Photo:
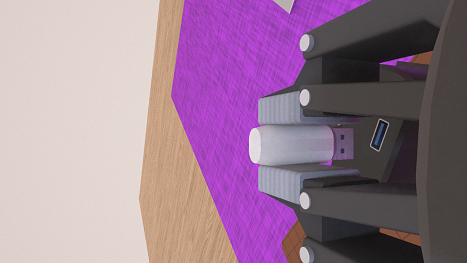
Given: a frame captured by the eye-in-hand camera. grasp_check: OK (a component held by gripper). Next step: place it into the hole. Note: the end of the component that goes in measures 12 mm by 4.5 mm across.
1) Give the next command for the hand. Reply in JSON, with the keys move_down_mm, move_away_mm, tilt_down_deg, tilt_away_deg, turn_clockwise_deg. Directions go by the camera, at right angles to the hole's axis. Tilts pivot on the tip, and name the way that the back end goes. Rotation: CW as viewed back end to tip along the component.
{"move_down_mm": -3.3, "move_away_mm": -0.3, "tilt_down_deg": 0, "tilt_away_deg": 0, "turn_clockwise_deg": 24}
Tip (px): [349, 143]
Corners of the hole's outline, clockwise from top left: [379, 119], [388, 123], [378, 150], [370, 145]
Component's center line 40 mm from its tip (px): [260, 145]
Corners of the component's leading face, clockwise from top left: [345, 128], [353, 128], [353, 159], [345, 158]
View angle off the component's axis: 47°

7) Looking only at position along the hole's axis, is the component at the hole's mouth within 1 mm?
No
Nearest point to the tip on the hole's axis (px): [350, 135]
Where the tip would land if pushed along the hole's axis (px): [378, 142]
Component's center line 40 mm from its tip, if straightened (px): [260, 145]
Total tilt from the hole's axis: 0°
